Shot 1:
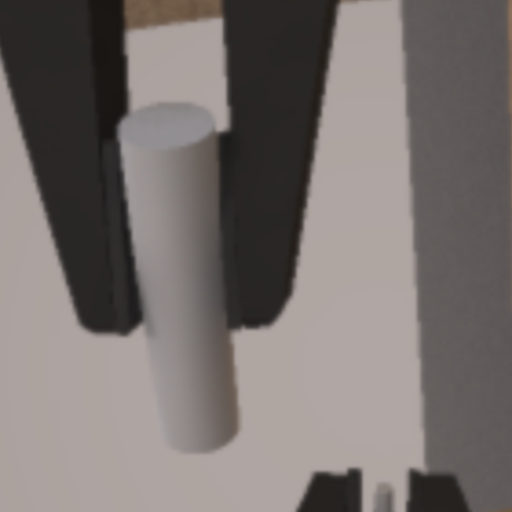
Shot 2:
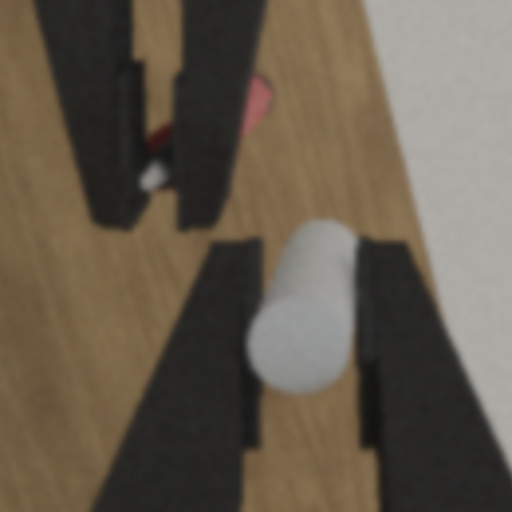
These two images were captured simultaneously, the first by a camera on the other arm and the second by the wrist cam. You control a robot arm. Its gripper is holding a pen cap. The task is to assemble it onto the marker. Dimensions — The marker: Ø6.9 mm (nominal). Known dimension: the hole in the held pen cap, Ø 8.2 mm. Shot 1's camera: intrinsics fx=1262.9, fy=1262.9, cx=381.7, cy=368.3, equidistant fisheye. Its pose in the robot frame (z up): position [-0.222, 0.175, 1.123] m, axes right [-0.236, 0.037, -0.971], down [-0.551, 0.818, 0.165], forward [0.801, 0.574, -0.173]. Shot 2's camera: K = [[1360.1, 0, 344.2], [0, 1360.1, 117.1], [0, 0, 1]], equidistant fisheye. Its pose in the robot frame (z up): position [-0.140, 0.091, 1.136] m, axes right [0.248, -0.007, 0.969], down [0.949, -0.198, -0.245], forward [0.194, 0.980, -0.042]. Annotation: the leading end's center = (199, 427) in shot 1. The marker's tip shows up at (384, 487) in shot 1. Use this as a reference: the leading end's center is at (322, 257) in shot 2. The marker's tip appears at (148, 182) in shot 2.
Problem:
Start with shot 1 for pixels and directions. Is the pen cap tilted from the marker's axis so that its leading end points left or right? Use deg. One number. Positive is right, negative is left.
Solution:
0

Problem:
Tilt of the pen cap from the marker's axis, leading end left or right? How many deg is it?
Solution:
0 degrees

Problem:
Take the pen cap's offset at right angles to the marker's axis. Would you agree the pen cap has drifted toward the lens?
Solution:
No

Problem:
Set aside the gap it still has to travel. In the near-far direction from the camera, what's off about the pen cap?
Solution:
It's too far from the camera.

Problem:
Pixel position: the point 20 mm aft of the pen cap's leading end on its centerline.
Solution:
(186, 311)

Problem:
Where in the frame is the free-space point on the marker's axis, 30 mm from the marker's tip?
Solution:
(386, 303)

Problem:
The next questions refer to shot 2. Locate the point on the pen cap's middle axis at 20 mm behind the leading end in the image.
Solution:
(313, 289)

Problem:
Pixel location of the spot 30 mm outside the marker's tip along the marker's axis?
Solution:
(104, 219)

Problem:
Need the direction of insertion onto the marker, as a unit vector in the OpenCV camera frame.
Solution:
[0.04, -0.11, 0.99]

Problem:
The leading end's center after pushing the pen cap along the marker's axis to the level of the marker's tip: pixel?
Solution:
(322, 257)

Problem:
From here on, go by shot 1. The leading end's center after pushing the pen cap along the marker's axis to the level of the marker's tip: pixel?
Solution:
(199, 428)

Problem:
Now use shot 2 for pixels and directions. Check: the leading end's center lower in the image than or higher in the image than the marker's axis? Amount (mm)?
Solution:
11 mm lower
